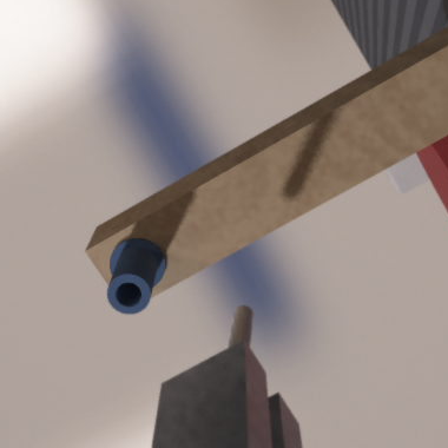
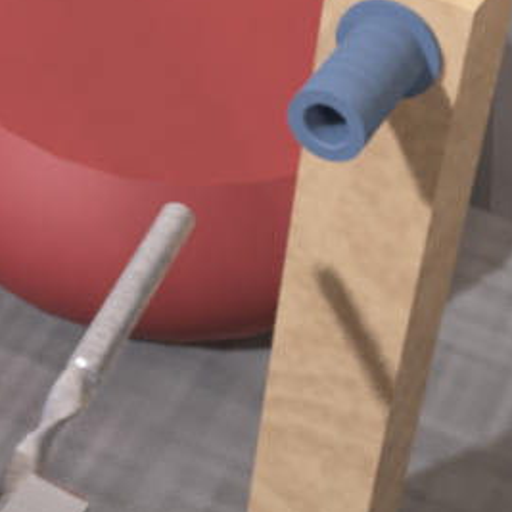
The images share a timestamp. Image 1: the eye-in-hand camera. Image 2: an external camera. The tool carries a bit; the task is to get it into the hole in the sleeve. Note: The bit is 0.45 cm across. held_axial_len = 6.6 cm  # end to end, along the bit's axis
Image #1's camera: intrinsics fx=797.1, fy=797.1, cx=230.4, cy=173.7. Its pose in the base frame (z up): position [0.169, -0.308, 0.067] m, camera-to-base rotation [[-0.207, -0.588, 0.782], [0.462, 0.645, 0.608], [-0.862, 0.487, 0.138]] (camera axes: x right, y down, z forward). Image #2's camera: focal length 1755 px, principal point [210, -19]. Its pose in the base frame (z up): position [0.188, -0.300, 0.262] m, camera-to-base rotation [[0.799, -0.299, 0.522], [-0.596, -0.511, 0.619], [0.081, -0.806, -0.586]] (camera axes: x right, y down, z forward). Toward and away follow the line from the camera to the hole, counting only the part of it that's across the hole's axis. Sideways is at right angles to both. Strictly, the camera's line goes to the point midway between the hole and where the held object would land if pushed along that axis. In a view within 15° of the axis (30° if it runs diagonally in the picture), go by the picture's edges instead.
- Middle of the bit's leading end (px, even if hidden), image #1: [243, 314]
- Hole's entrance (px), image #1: [128, 294]
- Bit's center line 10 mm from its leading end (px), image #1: [241, 329]
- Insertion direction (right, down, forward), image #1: [0.00, -0.27, 0.96]
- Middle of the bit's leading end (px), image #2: [179, 214]
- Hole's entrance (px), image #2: [325, 126]
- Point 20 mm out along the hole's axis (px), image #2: [247, 224]
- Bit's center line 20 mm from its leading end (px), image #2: [116, 319]
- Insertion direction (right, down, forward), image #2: [0.48, -0.48, 0.73]
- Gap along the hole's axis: 2.8 mm
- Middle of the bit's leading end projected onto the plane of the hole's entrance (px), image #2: [190, 202]
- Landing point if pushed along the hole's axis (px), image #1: [243, 308]
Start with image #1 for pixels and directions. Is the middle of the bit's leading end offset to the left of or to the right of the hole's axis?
Right
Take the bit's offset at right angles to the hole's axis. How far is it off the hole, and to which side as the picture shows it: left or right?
27.1 mm to the right
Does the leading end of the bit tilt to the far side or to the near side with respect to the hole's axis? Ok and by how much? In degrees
Far side, 6 deg
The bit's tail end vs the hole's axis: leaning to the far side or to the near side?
Near side
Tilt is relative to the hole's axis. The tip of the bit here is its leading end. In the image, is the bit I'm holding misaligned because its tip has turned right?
Yes
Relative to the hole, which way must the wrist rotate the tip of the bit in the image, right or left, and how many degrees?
Left, 4 degrees
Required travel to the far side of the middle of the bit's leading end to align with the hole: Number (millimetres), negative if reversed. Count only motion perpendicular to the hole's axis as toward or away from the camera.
-0.2
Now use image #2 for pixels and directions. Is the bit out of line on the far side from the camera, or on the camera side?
On the far side from the camera, 26.2 mm.
